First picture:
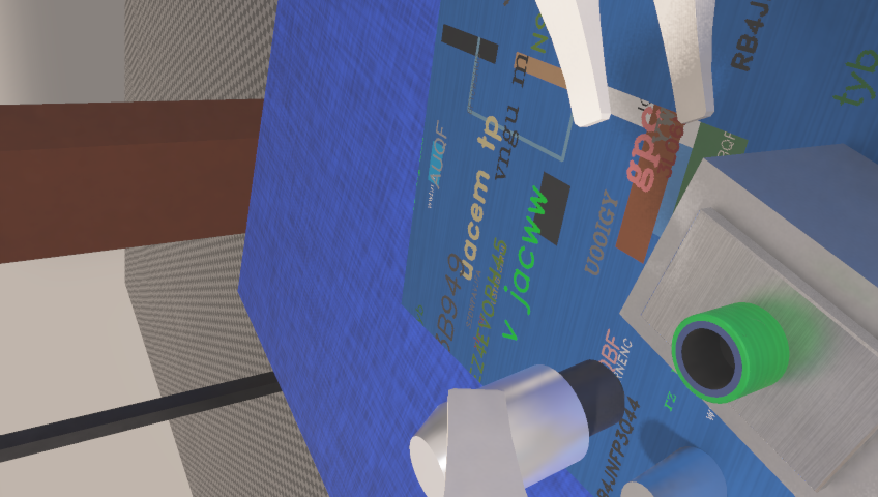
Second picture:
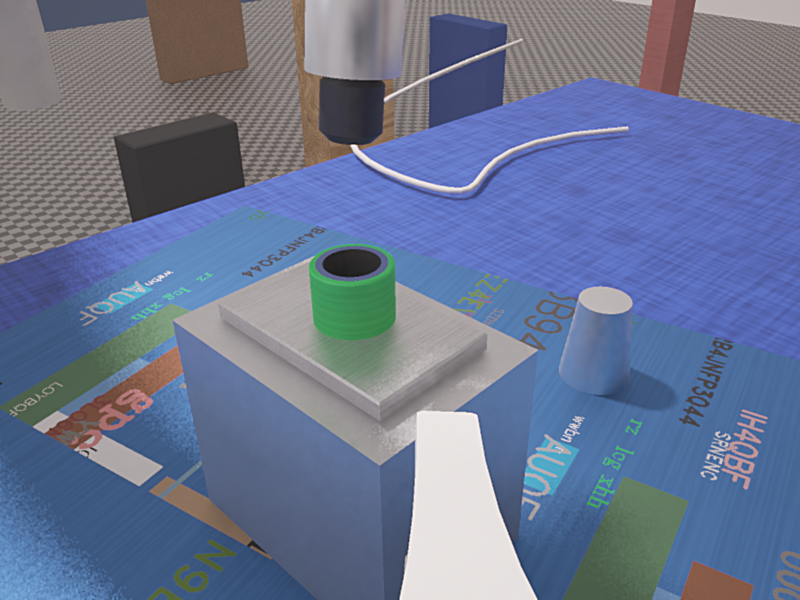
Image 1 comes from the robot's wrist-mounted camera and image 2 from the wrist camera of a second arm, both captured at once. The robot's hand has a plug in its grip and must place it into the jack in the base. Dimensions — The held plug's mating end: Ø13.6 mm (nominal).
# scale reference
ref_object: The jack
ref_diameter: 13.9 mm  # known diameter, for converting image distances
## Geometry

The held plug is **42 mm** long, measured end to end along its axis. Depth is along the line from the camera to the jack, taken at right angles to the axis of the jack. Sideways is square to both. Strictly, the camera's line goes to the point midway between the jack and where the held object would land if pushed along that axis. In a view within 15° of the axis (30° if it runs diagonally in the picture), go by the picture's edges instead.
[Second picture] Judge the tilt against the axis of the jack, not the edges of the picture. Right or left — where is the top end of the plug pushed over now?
It is pushed over to the right.
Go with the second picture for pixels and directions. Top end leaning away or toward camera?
away
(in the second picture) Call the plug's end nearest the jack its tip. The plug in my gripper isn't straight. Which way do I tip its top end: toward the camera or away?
Toward the camera.
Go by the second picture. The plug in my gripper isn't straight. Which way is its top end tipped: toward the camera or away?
Away from the camera.
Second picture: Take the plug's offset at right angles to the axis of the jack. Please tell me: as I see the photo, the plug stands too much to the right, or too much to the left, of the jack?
Too much to the right
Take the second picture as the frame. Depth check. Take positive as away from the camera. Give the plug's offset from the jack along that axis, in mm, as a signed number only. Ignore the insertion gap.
-0.6
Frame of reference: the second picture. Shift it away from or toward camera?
Away
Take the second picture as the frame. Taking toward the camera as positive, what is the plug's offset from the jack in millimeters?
0.6 mm
